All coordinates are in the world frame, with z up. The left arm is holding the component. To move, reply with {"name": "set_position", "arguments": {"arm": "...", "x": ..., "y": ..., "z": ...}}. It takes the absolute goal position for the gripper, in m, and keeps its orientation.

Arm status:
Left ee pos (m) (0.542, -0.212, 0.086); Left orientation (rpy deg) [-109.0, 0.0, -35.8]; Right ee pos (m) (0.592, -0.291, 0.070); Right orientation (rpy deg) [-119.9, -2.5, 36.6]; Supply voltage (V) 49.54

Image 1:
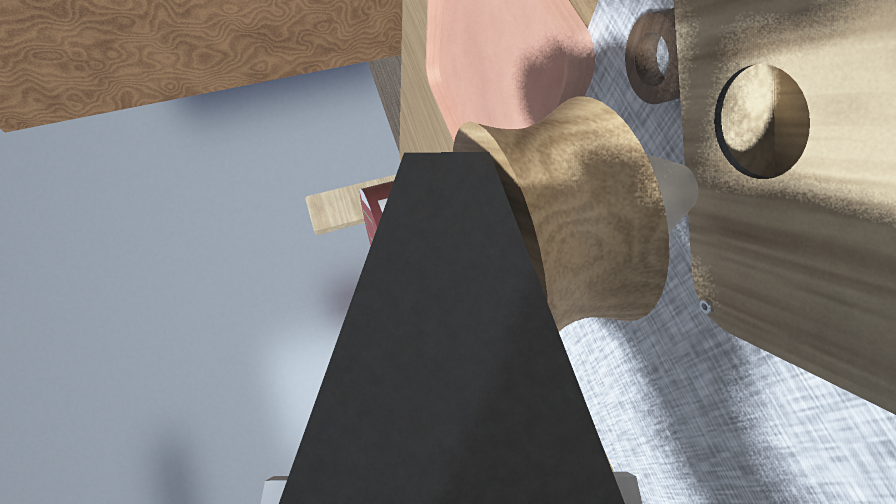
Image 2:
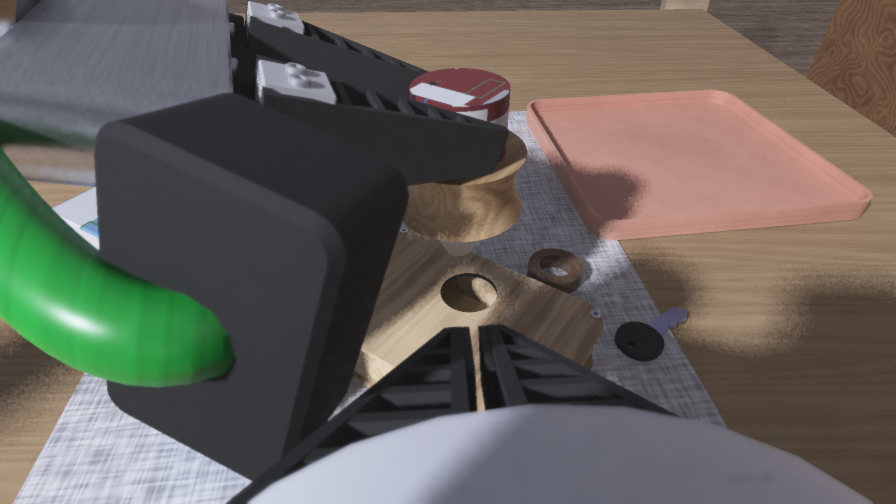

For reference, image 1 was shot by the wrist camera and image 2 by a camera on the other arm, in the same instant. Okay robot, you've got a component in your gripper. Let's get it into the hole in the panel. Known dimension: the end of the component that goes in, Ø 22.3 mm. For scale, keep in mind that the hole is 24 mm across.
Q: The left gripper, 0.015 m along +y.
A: {"name": "set_position", "arguments": {"arm": "left", "x": 0.542, "y": -0.197, "z": 0.086}}
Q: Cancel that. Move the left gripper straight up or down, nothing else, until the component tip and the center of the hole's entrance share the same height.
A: {"name": "set_position", "arguments": {"arm": "left", "x": 0.542, "y": -0.212, "z": 0.075}}
